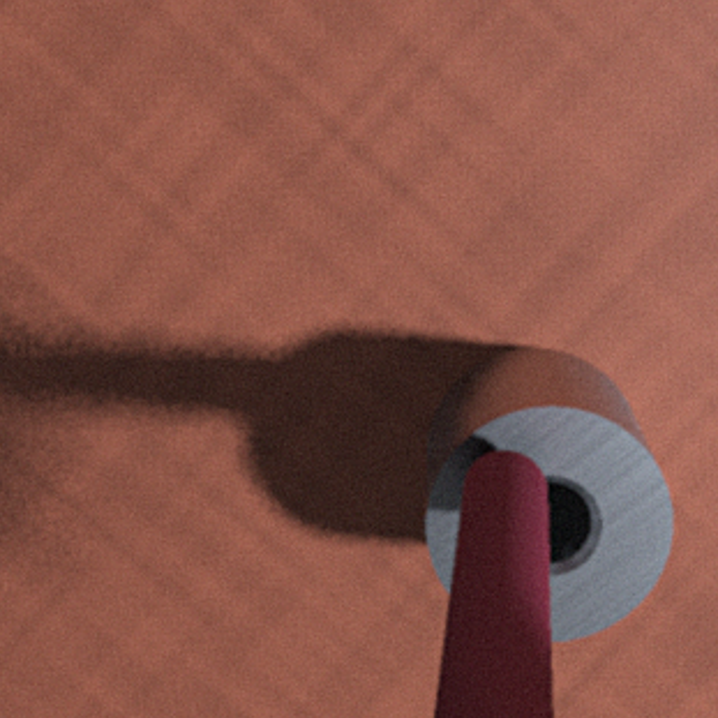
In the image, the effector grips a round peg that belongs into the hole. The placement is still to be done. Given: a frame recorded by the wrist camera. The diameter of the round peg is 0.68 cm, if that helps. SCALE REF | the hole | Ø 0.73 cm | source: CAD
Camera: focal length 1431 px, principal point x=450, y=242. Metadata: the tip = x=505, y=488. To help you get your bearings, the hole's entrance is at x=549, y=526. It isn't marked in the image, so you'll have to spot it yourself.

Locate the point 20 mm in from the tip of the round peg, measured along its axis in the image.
x=499, y=596

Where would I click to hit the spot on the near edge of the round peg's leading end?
x=498, y=449

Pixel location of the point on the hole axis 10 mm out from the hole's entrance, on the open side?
x=559, y=573

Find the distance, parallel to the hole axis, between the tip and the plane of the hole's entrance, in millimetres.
3.0 mm

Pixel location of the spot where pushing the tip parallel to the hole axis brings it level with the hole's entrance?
x=503, y=476

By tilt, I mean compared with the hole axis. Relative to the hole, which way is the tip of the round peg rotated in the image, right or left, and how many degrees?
Right, 4 degrees

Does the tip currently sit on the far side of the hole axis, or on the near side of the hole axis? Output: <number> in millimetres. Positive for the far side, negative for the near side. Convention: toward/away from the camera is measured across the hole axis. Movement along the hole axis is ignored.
-5.0

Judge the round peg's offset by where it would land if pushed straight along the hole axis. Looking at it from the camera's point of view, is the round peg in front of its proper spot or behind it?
front

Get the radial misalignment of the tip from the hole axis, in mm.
5.9
